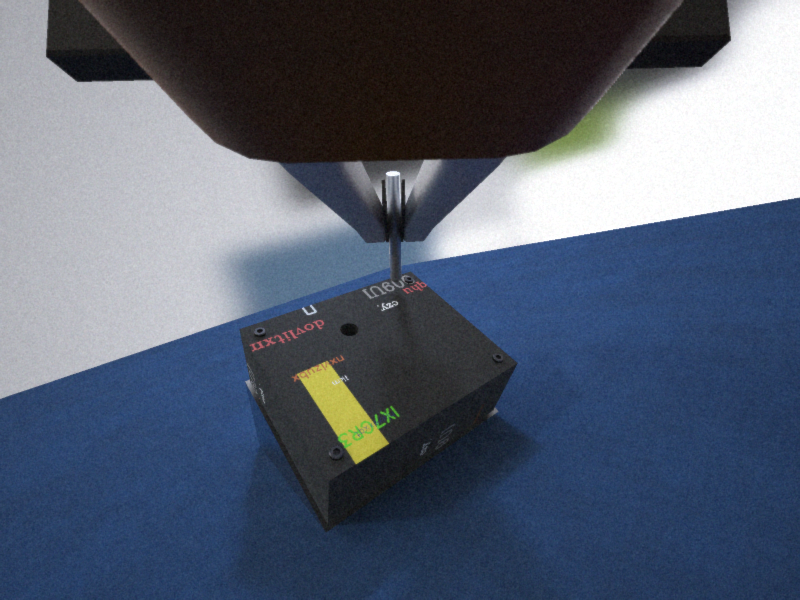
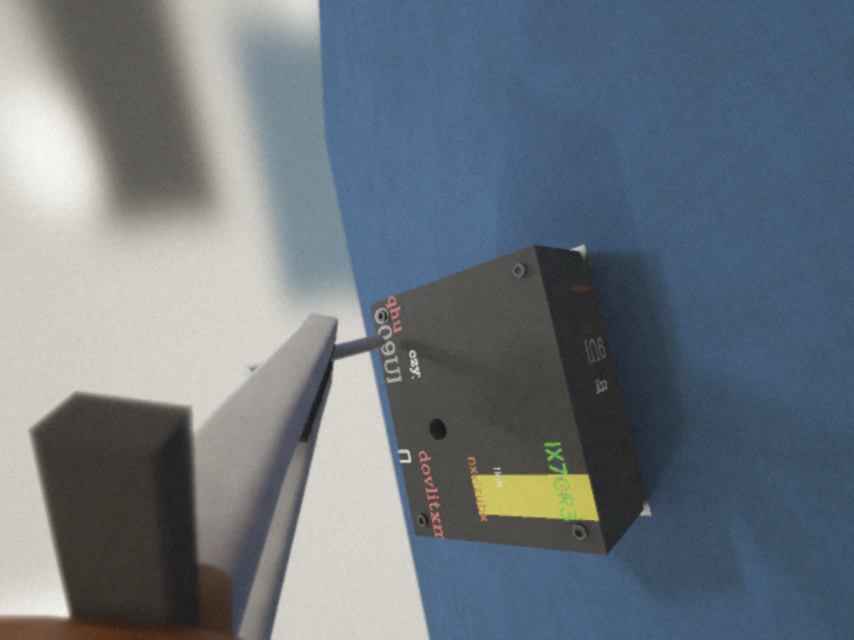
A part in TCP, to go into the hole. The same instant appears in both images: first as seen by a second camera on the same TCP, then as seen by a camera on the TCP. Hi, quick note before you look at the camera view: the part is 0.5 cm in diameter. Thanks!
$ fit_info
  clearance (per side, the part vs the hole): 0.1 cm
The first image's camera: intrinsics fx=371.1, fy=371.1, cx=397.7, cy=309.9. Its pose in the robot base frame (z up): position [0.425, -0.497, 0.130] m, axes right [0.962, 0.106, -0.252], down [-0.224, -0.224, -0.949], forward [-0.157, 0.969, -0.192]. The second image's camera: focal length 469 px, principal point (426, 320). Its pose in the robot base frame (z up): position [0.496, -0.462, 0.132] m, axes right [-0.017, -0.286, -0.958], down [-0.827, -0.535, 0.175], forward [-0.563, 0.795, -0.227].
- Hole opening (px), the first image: (349, 329)
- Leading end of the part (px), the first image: (395, 281)
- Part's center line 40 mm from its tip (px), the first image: (393, 191)
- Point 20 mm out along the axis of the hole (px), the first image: (352, 288)
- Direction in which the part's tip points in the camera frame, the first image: [0.02, 0.79, 0.62]
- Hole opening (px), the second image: (437, 429)
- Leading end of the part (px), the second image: (382, 340)
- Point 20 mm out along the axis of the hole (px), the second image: (393, 445)
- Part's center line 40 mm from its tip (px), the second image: (271, 368)
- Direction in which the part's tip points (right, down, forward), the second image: [0.71, -0.17, 0.68]
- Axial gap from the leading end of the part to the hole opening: 3 mm
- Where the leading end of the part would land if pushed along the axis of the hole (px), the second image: (389, 339)
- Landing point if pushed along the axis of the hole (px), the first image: (395, 286)
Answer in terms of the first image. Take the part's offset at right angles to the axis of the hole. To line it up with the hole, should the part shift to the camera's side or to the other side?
the camera's side
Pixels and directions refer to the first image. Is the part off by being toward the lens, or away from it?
Away from the lens, 30 mm.
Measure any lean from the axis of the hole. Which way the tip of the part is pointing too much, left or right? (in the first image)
It points too much to the right.
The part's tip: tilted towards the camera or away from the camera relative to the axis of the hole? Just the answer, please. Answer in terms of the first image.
Towards
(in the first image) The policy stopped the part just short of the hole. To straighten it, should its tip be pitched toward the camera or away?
Its tip should be pitched away from the camera.
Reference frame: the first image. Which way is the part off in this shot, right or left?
It's off to the right.
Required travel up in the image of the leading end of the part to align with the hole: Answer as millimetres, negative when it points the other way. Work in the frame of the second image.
-32
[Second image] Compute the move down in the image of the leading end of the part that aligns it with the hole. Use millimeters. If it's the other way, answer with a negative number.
+32
